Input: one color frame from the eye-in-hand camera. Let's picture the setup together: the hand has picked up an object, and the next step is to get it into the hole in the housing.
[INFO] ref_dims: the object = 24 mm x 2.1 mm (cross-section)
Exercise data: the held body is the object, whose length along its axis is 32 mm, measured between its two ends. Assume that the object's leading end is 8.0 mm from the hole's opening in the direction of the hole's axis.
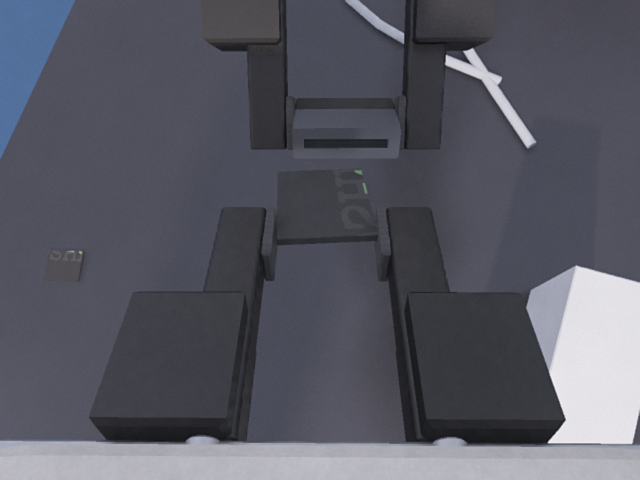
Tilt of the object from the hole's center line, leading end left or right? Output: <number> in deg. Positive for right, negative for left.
-4
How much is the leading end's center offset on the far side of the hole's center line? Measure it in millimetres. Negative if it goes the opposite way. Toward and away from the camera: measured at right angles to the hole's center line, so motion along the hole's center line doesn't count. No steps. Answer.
5.1
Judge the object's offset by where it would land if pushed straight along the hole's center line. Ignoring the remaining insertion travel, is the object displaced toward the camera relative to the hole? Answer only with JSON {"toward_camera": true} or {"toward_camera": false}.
{"toward_camera": false}
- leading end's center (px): (319, 172)
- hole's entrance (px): (346, 143)
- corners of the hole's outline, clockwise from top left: (303, 138), (388, 138), (387, 148), (304, 148)
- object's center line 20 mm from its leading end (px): (324, 211)
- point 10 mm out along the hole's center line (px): (347, 159)
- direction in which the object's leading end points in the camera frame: [-0.06, -0.61, 0.79]
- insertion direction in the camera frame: [0.01, -0.62, 0.79]
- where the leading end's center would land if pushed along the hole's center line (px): (319, 159)
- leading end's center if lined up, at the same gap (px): (347, 156)
